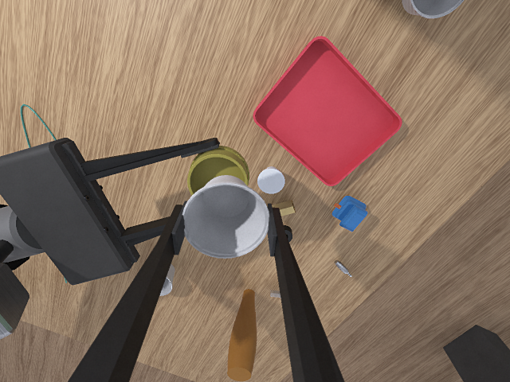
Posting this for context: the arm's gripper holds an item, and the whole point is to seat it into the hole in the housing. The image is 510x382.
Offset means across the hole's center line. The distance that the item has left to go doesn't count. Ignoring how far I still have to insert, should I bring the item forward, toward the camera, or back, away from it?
I should bring it back.
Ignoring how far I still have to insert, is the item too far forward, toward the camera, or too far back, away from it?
It's too far forward.
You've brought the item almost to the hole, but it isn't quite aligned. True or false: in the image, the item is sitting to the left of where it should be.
False
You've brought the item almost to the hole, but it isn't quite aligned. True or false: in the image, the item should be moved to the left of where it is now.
True
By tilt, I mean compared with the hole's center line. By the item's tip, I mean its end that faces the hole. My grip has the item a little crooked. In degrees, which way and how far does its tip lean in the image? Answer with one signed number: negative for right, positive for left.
4°
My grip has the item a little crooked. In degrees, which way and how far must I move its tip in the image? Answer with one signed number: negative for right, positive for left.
-4°
